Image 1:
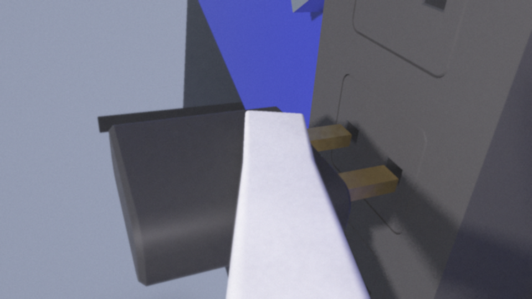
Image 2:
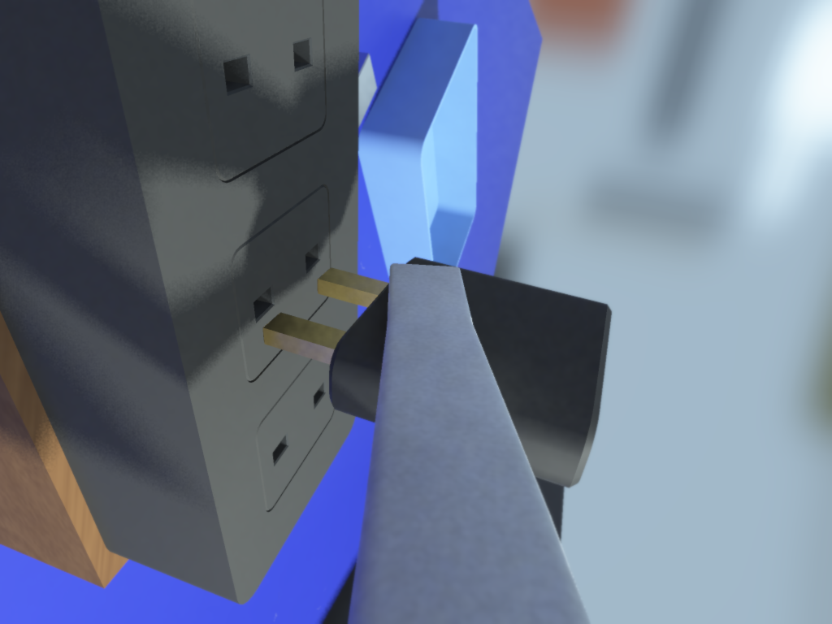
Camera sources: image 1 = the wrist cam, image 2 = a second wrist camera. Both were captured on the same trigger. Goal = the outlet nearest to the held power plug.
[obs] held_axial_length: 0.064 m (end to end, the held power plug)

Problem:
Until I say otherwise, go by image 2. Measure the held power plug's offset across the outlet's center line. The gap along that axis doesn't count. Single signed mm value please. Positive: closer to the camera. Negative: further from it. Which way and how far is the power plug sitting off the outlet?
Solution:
2.7

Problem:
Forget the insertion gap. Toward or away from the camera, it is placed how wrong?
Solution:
Too much toward the camera

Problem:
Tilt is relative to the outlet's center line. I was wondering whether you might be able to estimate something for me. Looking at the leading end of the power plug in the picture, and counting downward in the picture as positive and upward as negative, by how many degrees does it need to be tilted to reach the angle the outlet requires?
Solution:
+2°

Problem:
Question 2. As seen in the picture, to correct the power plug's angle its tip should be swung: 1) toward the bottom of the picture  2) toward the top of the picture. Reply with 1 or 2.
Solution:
1

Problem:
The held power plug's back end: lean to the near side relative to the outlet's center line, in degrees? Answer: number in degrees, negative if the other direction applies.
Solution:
+1

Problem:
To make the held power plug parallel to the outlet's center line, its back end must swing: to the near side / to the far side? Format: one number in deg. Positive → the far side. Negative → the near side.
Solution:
+1

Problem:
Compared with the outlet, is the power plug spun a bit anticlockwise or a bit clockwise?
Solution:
clockwise

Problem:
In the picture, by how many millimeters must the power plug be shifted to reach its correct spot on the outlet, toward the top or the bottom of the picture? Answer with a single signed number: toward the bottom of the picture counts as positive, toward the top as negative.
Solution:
-4.6 mm

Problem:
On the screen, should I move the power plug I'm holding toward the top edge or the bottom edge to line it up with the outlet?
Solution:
top
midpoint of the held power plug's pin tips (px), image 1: (366,154)
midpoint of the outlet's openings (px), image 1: (370,150)
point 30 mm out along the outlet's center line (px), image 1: (273,165)
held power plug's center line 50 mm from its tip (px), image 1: (186,186)
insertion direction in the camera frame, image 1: [0.93, -0.13, 0.33]
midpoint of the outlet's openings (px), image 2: (290,278)
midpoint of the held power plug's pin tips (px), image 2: (298,301)
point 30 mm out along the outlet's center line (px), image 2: (415,309)
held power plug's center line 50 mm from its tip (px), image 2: (521,365)
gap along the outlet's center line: 4.6 mm
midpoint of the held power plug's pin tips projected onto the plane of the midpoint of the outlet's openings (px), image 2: (280,297)
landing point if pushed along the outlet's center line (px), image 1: (381,152)

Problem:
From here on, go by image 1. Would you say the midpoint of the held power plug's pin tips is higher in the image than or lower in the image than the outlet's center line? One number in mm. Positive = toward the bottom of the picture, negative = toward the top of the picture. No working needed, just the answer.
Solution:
+1.2

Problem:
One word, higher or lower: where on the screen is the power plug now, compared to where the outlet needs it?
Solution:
lower

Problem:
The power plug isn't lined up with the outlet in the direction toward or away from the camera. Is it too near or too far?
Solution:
Too near
